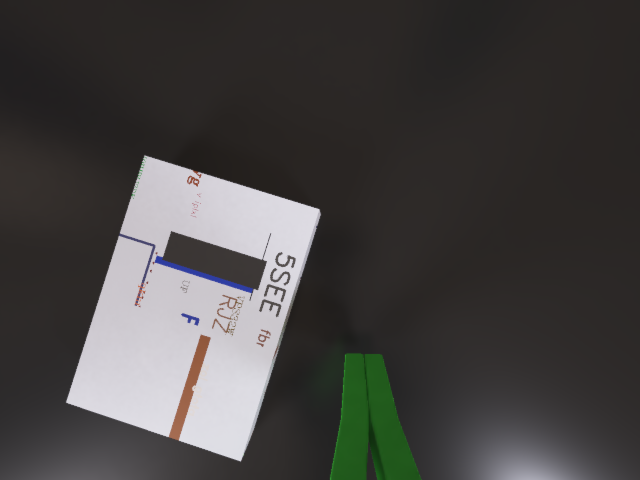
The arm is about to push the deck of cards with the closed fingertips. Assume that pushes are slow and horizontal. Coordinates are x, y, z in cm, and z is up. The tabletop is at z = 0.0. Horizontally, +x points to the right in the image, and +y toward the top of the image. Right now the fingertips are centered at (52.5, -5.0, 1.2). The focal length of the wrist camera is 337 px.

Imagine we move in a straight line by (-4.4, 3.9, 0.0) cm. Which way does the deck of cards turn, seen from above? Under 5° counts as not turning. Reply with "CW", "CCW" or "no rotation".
CCW

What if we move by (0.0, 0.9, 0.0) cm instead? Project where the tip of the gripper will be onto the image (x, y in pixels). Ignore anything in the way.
(362, 340)
